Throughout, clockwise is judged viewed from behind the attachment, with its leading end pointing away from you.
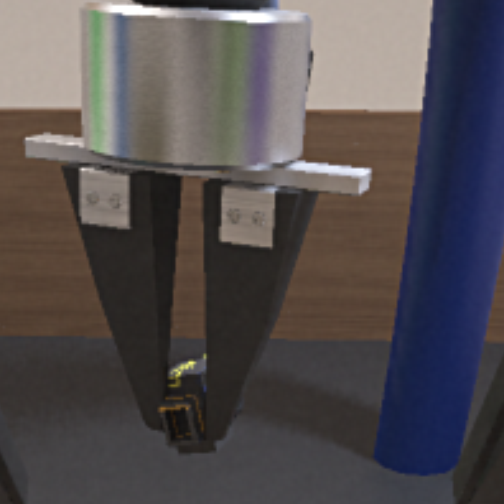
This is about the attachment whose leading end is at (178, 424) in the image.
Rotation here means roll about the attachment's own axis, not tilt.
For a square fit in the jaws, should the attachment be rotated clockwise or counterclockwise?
counterclockwise
